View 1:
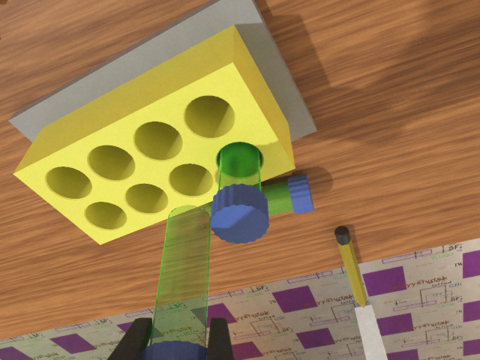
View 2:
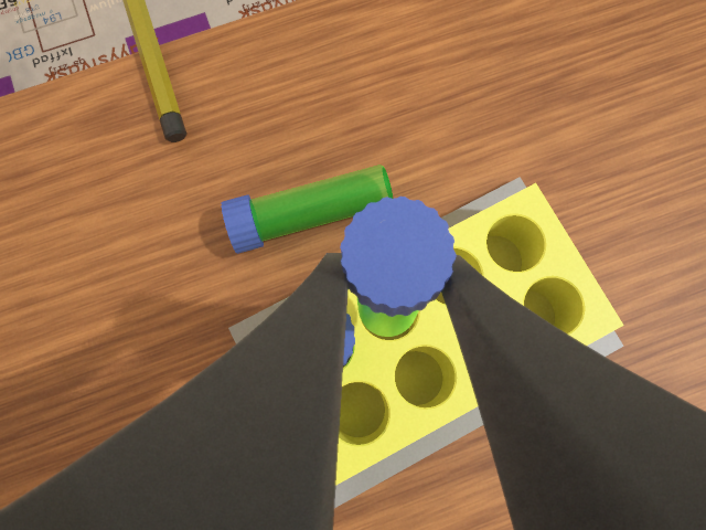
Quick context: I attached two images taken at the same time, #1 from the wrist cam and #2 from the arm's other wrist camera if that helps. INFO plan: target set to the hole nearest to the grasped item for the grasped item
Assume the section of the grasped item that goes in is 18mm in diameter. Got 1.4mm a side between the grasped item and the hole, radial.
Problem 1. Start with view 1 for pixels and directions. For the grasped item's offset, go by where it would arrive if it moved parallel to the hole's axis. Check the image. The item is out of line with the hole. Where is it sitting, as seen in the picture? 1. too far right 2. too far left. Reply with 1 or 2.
1

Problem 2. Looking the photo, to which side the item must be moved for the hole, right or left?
Left

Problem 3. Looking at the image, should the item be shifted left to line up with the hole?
Yes

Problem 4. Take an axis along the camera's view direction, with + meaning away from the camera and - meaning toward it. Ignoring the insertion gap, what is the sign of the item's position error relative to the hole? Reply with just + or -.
-

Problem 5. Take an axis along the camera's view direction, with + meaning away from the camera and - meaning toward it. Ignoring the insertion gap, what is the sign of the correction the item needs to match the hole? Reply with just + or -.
+

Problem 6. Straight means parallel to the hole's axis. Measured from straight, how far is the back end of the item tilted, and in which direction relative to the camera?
2°, away from the camera

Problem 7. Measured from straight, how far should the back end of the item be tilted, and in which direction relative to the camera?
2°, toward the camera
